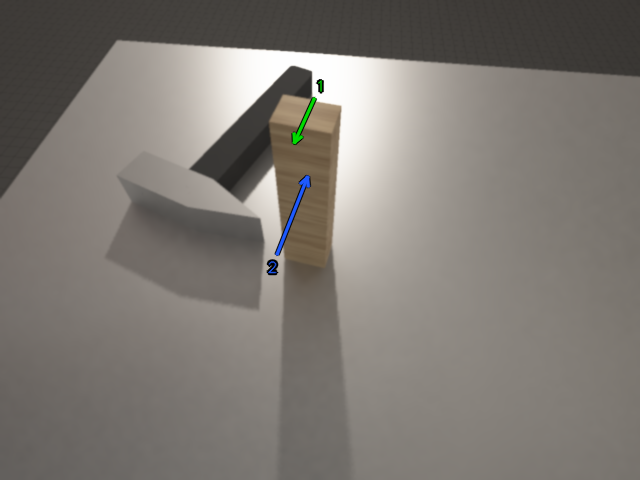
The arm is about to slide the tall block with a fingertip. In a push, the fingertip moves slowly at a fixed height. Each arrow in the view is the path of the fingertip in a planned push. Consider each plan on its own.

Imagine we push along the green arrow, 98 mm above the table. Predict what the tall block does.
It starts to tip over.

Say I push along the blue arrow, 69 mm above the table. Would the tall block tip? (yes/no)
yes
